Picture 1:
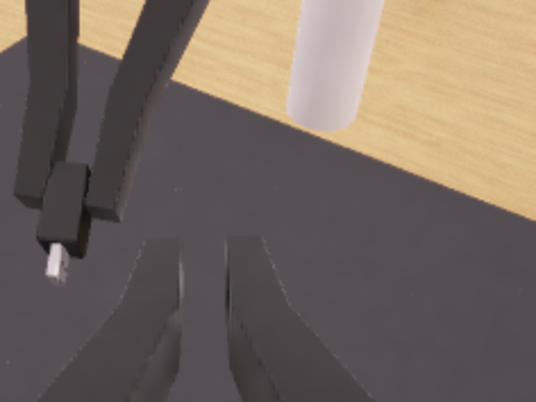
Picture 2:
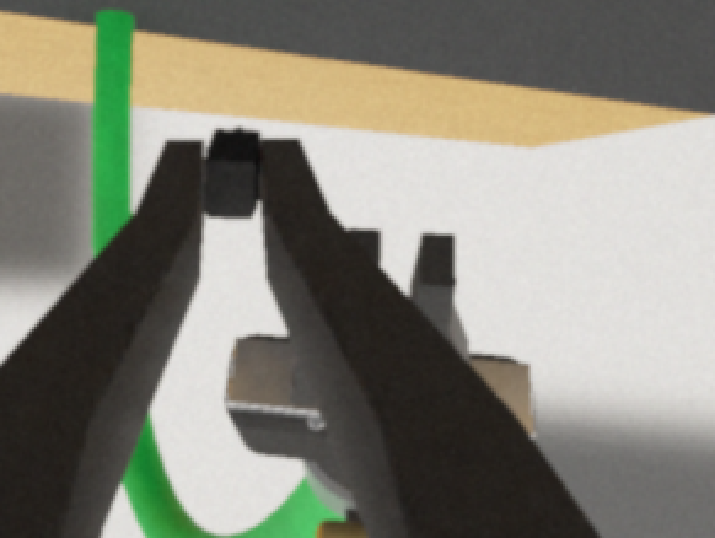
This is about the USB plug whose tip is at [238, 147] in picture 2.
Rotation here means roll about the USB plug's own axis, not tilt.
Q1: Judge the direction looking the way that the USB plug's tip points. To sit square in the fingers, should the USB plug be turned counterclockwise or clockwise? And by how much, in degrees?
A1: counterclockwise, 2°
